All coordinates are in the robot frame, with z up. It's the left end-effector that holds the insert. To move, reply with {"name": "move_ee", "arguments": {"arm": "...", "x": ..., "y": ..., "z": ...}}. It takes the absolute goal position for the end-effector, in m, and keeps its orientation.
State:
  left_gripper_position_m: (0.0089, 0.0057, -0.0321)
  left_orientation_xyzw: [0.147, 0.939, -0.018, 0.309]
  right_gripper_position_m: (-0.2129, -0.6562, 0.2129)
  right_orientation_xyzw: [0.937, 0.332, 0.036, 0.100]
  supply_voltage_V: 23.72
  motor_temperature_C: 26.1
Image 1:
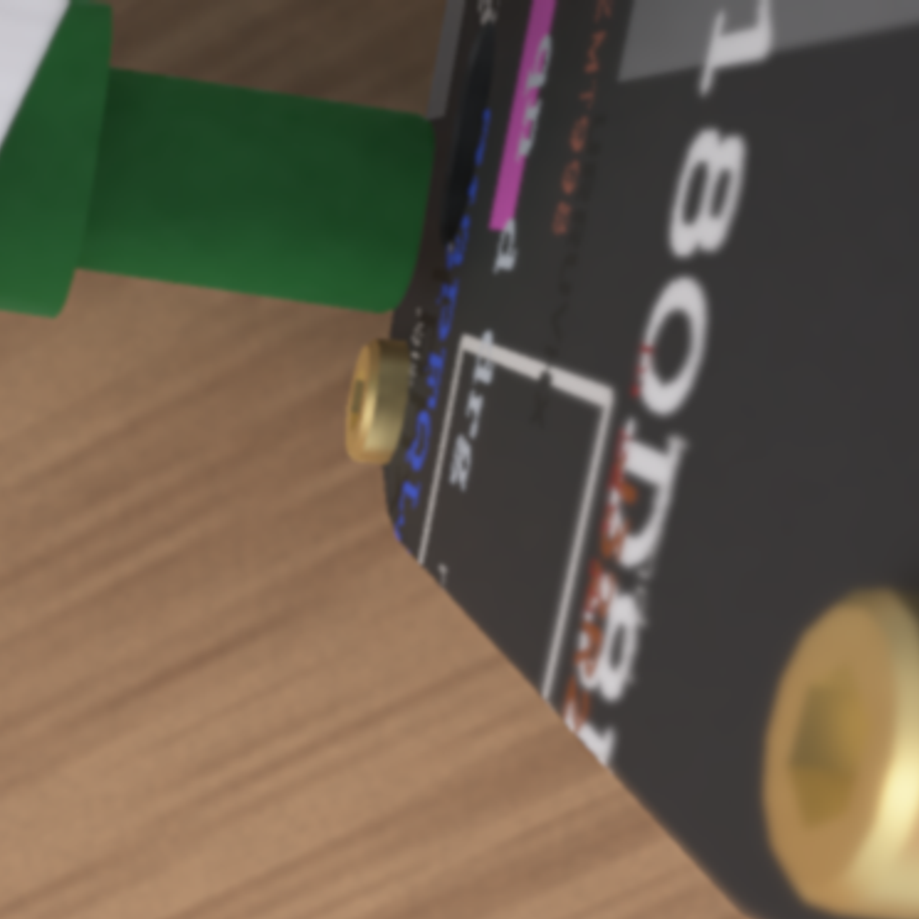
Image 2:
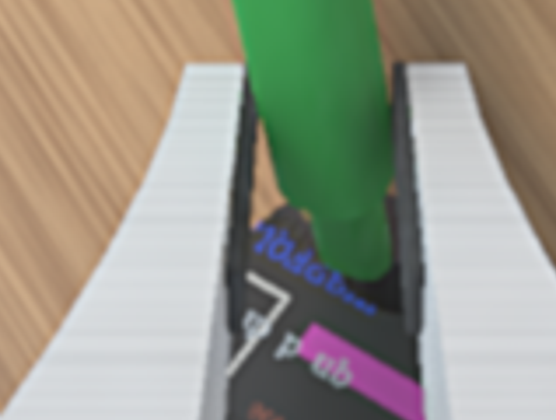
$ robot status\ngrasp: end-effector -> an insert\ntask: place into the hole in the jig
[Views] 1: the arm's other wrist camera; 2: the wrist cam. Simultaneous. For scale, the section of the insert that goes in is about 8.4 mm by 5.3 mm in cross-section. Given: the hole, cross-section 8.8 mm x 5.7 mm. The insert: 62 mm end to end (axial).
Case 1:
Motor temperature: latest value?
26.1 C
